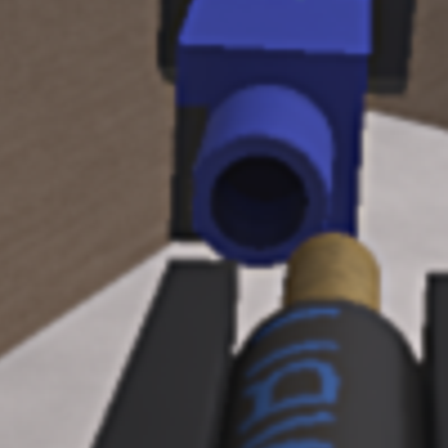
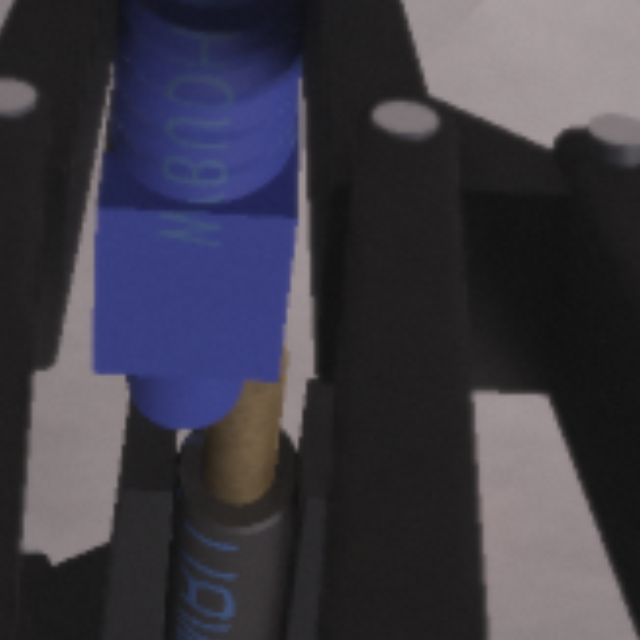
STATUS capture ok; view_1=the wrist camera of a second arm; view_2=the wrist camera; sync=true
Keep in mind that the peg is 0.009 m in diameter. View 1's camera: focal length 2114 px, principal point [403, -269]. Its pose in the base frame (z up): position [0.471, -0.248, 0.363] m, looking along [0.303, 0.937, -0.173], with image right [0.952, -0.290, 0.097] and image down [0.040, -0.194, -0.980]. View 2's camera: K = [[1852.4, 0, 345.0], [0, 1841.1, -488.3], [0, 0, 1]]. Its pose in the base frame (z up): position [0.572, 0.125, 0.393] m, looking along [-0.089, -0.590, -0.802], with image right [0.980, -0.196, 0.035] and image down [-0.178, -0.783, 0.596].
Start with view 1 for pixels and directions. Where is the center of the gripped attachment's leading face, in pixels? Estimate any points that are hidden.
[258, 202]

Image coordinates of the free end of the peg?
[332, 280]

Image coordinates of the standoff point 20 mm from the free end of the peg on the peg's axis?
[336, 206]

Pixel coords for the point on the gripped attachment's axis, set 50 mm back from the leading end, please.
[282, 58]

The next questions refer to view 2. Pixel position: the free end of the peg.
[249, 358]

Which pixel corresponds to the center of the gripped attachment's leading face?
[185, 375]

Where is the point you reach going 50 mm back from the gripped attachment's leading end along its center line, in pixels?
[207, 74]

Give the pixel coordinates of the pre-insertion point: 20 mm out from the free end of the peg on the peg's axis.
[261, 250]

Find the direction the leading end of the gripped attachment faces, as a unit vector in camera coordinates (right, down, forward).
[-0.09, 0.84, 0.54]

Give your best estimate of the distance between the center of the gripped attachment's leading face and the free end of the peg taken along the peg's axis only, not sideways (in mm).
4.6 mm

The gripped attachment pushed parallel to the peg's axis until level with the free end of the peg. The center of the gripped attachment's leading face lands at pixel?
[183, 399]

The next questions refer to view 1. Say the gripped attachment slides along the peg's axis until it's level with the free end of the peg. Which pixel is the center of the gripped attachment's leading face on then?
[255, 219]

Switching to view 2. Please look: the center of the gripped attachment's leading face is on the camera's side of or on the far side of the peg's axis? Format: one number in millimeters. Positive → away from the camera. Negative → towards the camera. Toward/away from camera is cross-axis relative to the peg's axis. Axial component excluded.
-5.6

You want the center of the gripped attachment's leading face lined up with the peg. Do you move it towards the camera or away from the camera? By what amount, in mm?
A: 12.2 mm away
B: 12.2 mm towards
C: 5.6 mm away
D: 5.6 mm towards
C
